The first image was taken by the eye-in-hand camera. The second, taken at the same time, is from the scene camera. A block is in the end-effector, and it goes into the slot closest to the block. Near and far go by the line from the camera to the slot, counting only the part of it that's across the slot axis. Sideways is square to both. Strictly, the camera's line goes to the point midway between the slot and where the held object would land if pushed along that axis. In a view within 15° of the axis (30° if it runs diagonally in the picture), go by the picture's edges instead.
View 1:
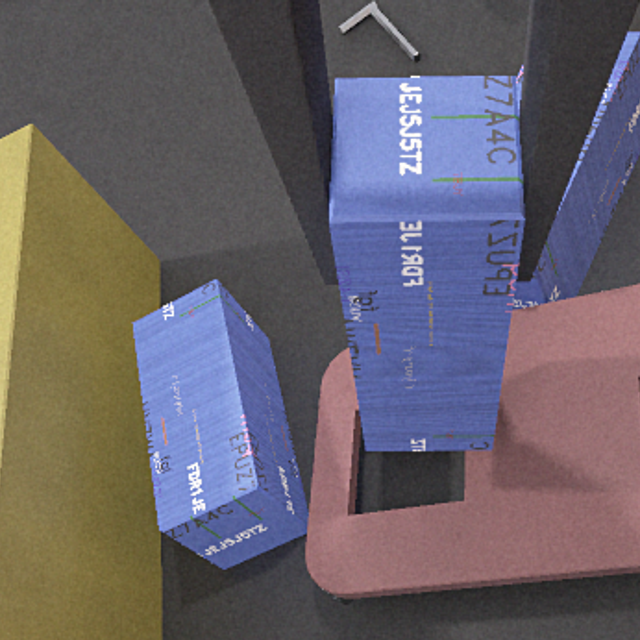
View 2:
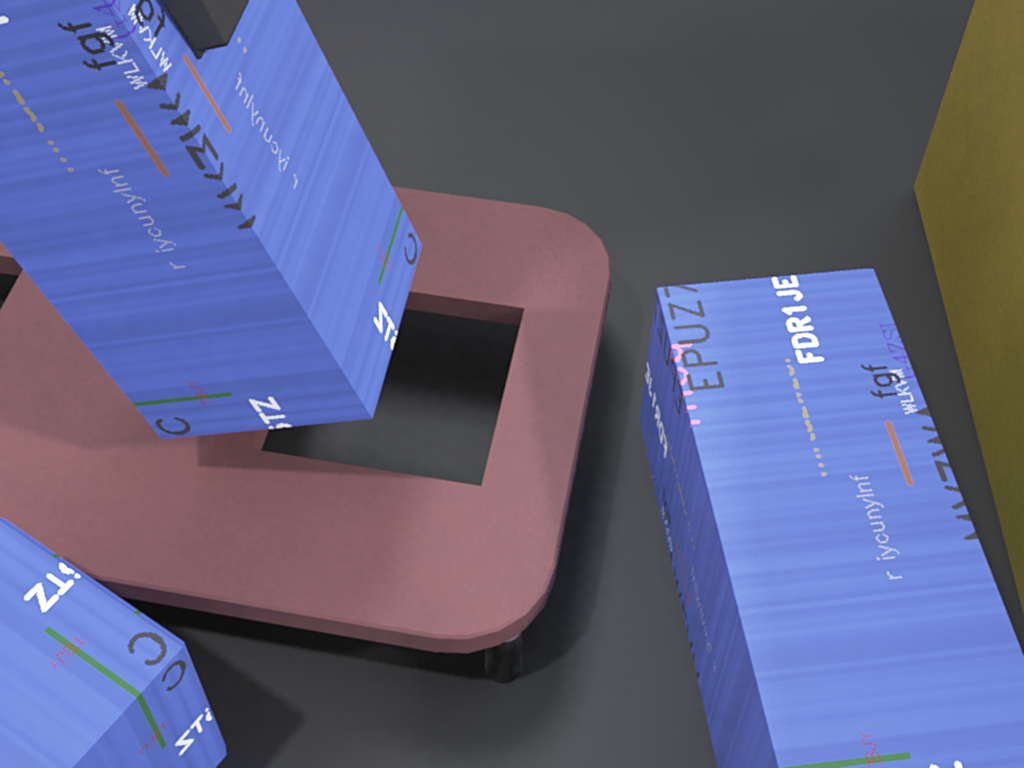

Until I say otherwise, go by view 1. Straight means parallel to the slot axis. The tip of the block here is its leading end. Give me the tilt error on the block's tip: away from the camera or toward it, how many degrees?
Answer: Away from the camera, 12°
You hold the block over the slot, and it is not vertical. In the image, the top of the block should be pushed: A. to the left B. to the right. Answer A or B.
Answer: A
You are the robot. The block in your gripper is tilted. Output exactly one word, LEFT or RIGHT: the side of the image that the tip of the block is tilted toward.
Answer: LEFT
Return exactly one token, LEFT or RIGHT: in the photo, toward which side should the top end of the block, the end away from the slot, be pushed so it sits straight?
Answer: LEFT
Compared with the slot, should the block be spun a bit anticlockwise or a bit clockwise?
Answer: clockwise
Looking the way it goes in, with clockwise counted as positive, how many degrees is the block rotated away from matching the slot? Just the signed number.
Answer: -2
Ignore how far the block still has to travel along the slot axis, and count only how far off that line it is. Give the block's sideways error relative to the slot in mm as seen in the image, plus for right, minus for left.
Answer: +13.0 mm
